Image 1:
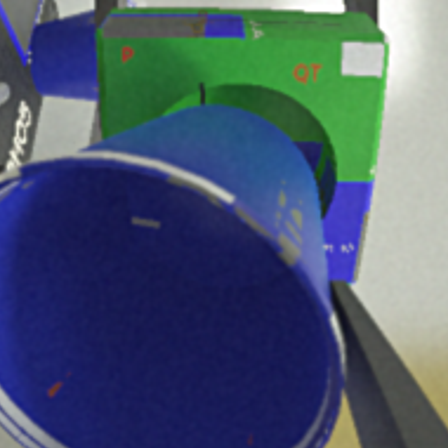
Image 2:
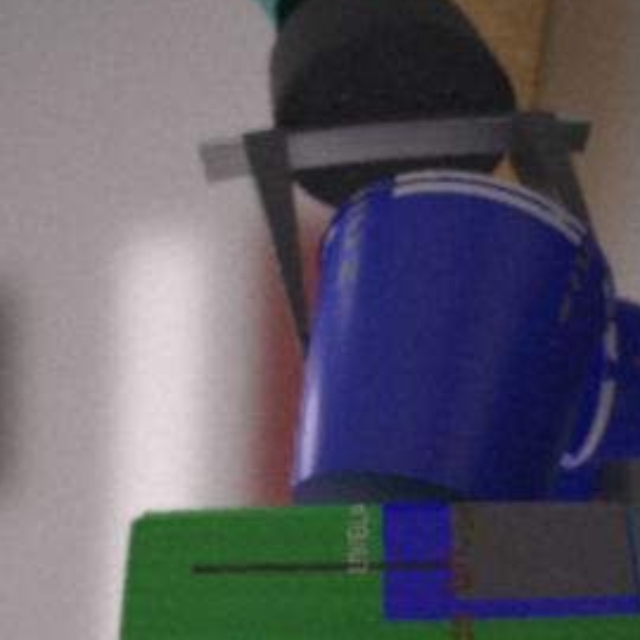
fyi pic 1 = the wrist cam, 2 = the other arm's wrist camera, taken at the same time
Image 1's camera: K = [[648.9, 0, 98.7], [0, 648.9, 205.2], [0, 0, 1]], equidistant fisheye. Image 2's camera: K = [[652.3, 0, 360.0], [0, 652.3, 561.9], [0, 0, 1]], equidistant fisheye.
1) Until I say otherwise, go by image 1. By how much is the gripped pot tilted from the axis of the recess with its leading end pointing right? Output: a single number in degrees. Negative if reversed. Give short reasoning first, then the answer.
Leading end at (218, 202)
50 mm back along its center line: (154, 307)
If it were straight, that would be at (216, 323)
The difference has a component of 61.8 px left
At about 5.02 px/mm, that's 61.8 / 5.02 = 12.3 mm
Its back end leans asin(12.3 / 50) = 14° that way, so its leading end points right
Answer: 14
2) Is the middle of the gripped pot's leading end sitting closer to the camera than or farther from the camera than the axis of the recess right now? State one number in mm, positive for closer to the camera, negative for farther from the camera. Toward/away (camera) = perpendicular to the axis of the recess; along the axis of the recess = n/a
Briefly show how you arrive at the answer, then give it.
Image 1: leading end at (218, 202), recess at (238, 179)
Image 2: leading end at (409, 528), recess at (385, 582)
Let g be the gap along the axis, d the offset away from image 1's camera, and s the offset to the right in image 1
s ≈ -5.6 mm
In image 1 it looks 5.6 mm out along the axis: 0.45 g + 0.89 d + 0.03 s = 5.6
In image 2 it looks 11.7 mm out along the axis: 0.96 g - 0.29 d + 0.02 s = 11.7
Solving: g = 12.4 mm, d = 0.2 mm
Answer: -0.2
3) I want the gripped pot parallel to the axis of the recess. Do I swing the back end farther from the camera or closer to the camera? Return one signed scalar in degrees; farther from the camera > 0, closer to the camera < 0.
3
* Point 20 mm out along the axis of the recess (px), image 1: (240, 215)
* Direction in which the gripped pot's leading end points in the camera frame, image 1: [0.40, -0.42, 0.81]
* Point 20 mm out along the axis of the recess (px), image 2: (383, 495)
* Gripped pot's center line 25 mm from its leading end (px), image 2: (433, 428)
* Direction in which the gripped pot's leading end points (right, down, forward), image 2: [-0.24, 0.93, -0.27]
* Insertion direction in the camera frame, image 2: [0.01, 0.95, -0.32]
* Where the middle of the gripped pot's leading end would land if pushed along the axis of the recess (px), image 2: (411, 583)
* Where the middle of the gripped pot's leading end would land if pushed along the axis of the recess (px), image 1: (218, 181)
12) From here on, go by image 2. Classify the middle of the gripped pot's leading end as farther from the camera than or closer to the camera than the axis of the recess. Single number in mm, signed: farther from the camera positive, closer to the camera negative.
0.8
